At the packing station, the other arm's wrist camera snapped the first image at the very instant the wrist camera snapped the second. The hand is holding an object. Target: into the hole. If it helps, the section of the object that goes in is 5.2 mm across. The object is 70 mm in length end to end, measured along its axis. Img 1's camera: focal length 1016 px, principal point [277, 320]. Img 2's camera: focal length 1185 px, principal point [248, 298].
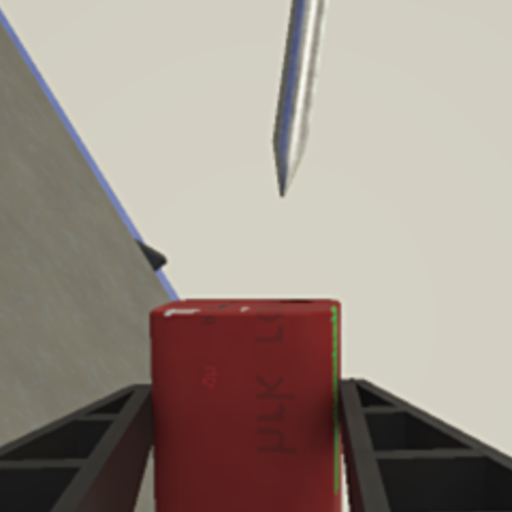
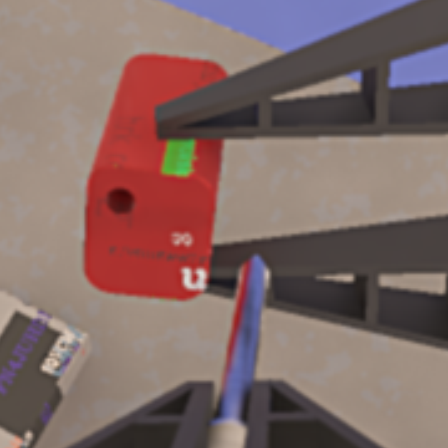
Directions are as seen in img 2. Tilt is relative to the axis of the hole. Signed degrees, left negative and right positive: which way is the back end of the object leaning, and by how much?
-3°

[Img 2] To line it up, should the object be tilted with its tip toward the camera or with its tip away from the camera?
Tilt it 8° with its tip toward the camera.

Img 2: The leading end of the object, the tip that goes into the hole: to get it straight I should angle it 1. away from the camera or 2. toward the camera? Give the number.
2

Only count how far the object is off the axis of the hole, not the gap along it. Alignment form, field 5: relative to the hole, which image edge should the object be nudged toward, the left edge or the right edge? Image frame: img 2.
Left edge

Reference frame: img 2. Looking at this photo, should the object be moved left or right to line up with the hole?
It should be moved left.

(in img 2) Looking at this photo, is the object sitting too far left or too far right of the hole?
It's sitting too far right.
